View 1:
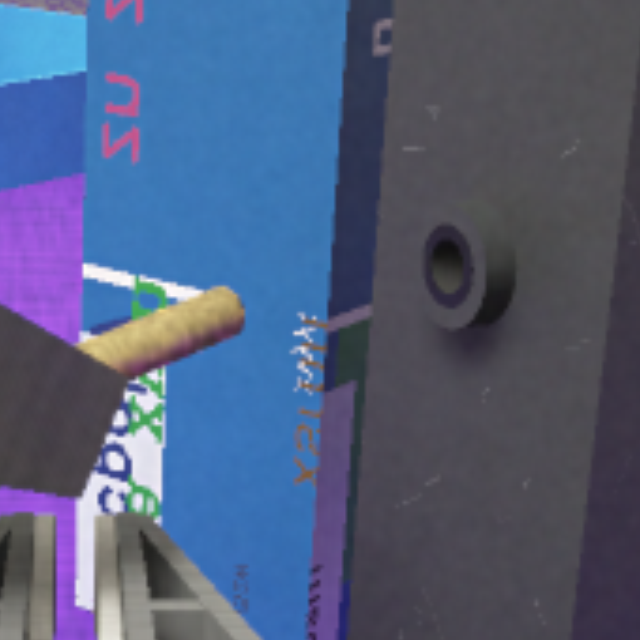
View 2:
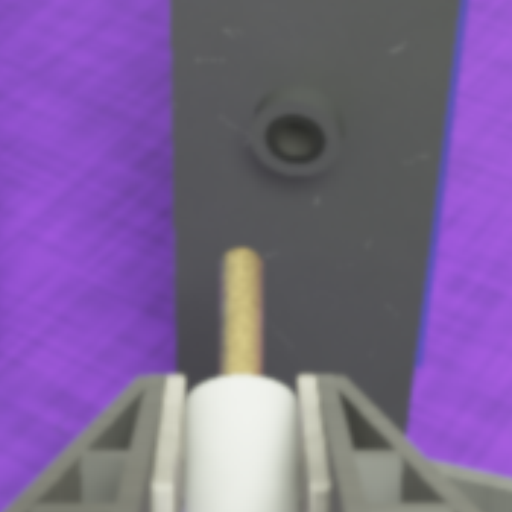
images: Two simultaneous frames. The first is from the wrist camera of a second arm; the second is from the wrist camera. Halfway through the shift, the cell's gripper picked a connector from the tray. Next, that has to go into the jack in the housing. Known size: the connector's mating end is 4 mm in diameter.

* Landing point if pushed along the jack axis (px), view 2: (267, 154)
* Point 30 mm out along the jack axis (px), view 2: (251, 329)
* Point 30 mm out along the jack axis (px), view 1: (99, 305)
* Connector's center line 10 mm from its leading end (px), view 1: (127, 352)
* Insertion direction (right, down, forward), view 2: [0.16, -0.67, 0.72]
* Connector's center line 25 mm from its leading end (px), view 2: (241, 472)
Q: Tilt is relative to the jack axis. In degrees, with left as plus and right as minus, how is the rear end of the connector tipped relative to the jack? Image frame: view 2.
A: -10.9°
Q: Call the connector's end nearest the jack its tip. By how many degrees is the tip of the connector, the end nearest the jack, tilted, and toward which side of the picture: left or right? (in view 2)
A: 10.9° to the left
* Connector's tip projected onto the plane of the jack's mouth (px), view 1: (423, 286)
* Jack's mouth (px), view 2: (295, 139)
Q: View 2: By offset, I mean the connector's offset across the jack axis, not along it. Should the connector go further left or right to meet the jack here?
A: right
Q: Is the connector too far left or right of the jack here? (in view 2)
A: left
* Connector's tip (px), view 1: (233, 308)
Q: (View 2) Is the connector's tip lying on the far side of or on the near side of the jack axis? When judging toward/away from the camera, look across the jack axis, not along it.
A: Far side
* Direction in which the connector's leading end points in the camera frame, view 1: [0.81, -0.36, 0.46]
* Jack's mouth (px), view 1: (447, 266)
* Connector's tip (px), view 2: (241, 257)
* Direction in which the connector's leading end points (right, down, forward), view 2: [0.00, -0.81, 0.59]
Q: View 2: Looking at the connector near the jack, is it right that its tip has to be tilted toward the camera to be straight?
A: No
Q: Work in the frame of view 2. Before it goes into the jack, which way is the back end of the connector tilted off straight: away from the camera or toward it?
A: The back end is tilted 9.5° away from the camera.
